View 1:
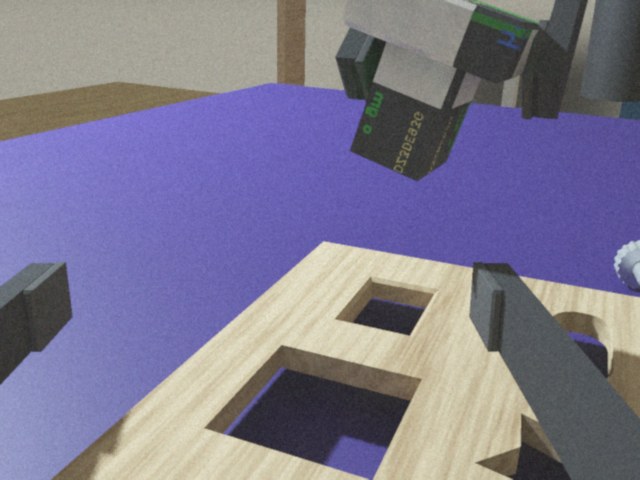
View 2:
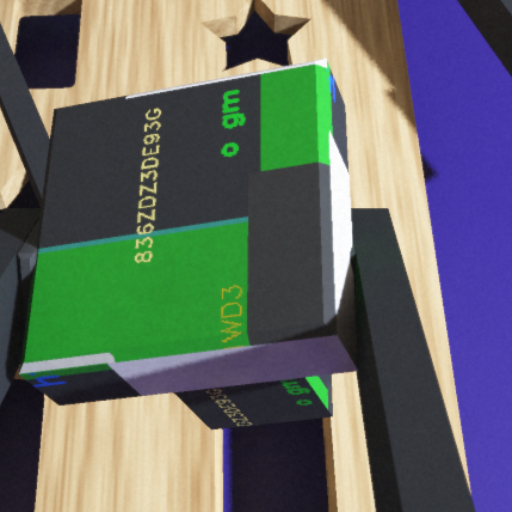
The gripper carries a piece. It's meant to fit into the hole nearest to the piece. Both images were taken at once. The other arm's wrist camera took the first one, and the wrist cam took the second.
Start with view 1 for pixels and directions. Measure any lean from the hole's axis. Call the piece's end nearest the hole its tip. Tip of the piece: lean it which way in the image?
Right
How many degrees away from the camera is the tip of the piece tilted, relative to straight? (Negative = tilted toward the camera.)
2°
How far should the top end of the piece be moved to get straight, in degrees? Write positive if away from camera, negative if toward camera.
+2°
